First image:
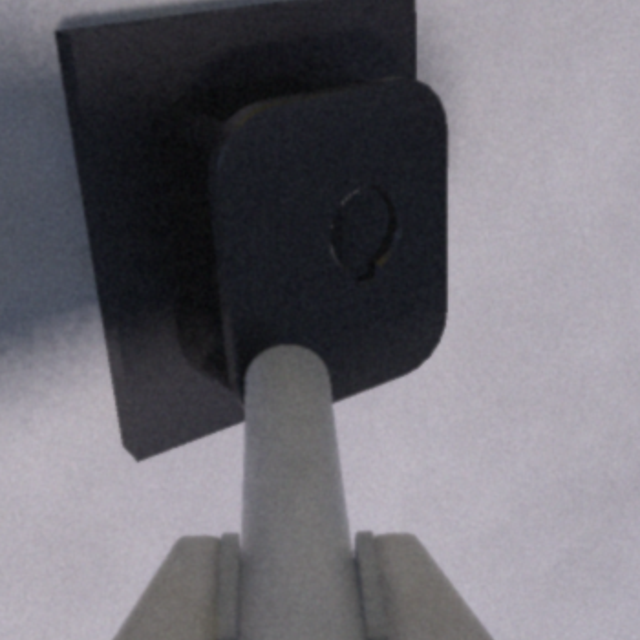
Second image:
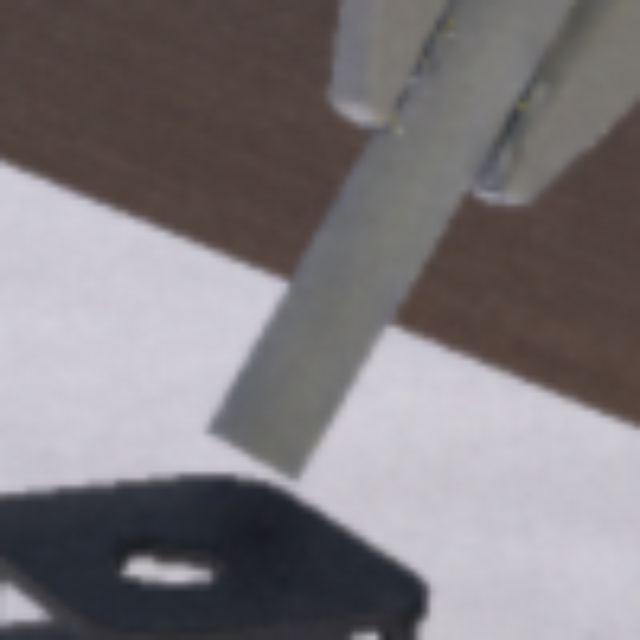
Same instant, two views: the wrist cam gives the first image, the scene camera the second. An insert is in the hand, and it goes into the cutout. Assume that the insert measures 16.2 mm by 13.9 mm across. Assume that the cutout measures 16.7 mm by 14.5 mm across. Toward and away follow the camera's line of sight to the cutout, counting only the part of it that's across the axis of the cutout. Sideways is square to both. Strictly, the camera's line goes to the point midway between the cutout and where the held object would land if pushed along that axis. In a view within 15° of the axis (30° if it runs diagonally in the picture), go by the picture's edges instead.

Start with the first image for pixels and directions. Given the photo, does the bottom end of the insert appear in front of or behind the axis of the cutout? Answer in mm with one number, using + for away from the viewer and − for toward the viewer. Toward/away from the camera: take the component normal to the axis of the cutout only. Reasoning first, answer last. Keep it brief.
The first image: tip at (287,382), cutout at (367,230)
The second image: tip at (250,457), cutout at (168,560)
Let g be the gap along the axis, d the offset away from the first image's camera, and s the offset downward in the first image
s ≈ 29.2 mm
In the first image it looks -2.9 mm out along the axis: 0.65 g + 0.75 d - 0.11 s = -2.9
In the second image it looks 14.0 mm out along the axis: 0.95 g + 0.06 d + 0.31 s = 14.0
Solving: g = 5.5 mm, d = -4.3 mm
Final answer: -4.3
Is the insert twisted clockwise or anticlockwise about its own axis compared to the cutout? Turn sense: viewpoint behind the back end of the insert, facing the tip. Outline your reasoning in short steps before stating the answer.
Across its tip, its midline runs from (246,382) to (328,382)
Matched to the cutout, that would run from (246,385) to (328,379)
So it's rolled about 4° clockwise
Final answer: Clockwise
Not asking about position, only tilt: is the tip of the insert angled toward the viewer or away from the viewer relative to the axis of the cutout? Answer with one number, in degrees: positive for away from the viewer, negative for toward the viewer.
25
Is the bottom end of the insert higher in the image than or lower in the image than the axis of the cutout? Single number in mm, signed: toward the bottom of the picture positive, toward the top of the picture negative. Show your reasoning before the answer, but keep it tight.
Tip at (287,382), cutout at (367,230)
Gap along the axis ≈ 5.3 mm
Pushed straight in, it lands at (270,370)
Its miss has a component of 168.9 px toward the bottom of the picture
Scale that way ≈ 5.78 px/mm
Offset = 168.9 / 5.78 = 29.2 mm
Final answer: 29.2
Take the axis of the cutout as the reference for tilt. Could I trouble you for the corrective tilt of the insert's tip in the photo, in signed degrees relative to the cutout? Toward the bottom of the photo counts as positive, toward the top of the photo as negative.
+20°
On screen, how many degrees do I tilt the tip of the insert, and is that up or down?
20°, down
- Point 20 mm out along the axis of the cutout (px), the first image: (444,261)
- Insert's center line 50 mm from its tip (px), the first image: (298,591)
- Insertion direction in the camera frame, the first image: [-0.54, -0.31, 0.78]
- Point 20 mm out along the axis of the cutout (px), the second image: (176,407)
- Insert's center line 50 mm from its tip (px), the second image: (443,121)
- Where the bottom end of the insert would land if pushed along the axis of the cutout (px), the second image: (248,496)
